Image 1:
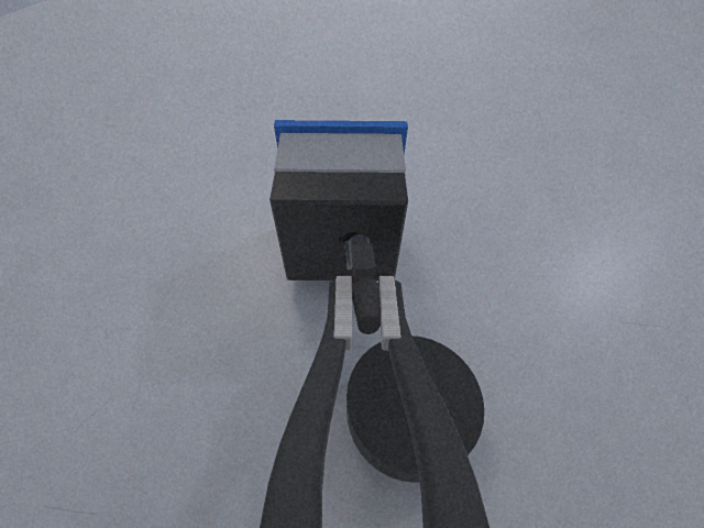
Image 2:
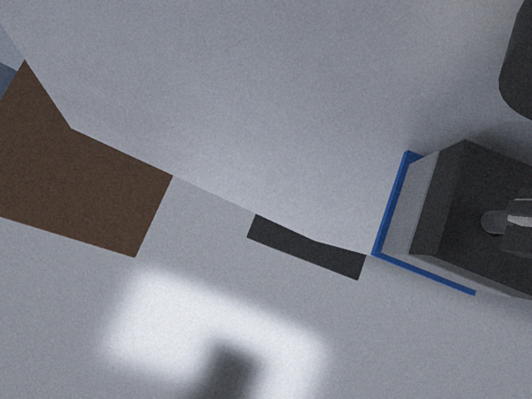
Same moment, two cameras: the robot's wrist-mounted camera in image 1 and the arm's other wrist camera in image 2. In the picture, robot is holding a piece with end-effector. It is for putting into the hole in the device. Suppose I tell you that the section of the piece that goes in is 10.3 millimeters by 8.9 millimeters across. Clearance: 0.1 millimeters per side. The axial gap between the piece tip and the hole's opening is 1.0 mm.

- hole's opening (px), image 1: (352, 239)
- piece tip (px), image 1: (358, 242)
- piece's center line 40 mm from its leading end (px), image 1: (368, 320)
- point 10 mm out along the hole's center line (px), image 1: (353, 258)
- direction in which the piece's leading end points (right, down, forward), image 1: [-0.07, -0.72, 0.69]
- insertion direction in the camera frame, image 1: [0.00, -0.79, 0.61]
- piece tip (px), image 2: (491, 222)
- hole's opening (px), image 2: (495, 225)
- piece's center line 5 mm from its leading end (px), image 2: (501, 222)
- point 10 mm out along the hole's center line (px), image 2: (518, 224)
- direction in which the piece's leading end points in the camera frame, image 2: [0.05, 0.07, 1.00]
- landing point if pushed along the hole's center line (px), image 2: (489, 222)
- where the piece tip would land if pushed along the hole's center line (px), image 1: (358, 240)
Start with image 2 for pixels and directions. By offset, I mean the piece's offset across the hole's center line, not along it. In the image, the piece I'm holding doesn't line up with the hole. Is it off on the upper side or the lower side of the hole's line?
upper
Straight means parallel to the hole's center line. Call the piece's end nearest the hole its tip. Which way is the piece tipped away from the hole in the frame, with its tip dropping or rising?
rising
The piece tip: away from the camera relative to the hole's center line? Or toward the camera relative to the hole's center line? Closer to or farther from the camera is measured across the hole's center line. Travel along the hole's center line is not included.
toward
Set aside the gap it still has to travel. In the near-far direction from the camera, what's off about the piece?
It's too near the camera.
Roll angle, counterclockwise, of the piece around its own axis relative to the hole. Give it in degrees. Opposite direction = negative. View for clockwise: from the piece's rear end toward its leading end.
+1
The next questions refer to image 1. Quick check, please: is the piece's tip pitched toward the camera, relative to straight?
No
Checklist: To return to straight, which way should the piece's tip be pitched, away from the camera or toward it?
The tip should be pitched 6° toward the camera.
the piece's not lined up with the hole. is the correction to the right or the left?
to the left
